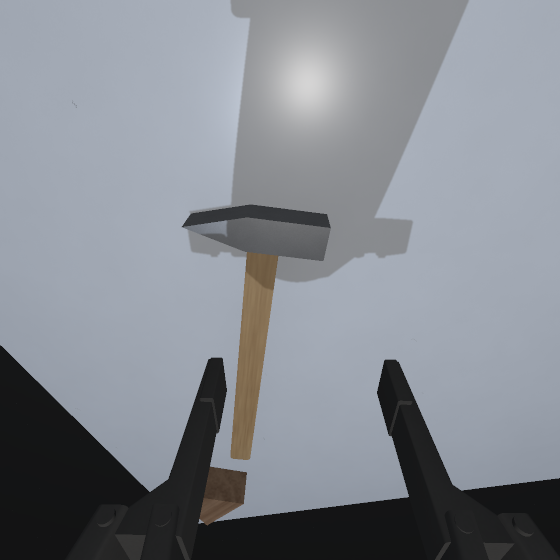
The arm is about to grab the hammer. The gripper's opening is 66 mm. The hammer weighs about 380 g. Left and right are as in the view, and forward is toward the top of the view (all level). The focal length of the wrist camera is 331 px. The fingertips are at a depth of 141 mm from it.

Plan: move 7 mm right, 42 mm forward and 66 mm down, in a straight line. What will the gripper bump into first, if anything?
Nothing

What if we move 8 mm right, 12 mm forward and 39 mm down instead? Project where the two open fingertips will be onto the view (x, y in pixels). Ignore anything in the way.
[250, 298] and [380, 299]

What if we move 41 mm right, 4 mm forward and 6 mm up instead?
[322, 380] and [488, 382]

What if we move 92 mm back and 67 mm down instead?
[250, 391] and [338, 392]

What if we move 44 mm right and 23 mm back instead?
[324, 410] and [468, 412]
